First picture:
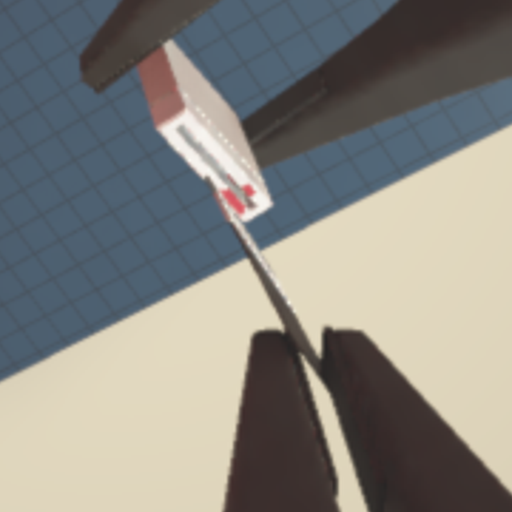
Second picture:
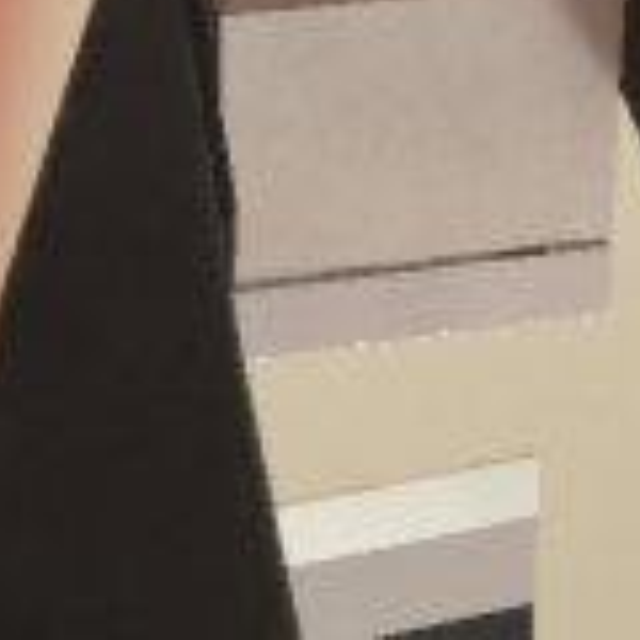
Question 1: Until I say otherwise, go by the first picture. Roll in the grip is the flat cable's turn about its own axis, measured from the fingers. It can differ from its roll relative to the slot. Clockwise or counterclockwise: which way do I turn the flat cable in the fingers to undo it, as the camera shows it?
clockwise
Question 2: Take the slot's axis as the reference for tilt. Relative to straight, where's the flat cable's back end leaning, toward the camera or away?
It's leaning toward the camera.
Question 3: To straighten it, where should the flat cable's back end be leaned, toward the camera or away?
It should be leaned away from the camera.
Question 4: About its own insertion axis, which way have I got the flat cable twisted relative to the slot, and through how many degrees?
Clockwise, through 7 degrees.
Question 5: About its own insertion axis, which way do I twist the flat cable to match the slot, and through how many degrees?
Counterclockwise, through 7 degrees.
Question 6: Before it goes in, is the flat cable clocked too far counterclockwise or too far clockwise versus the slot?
clockwise
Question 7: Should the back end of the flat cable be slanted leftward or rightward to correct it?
It should be slanted leftward.
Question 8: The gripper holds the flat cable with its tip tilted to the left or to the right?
The tip is tilted to the left.
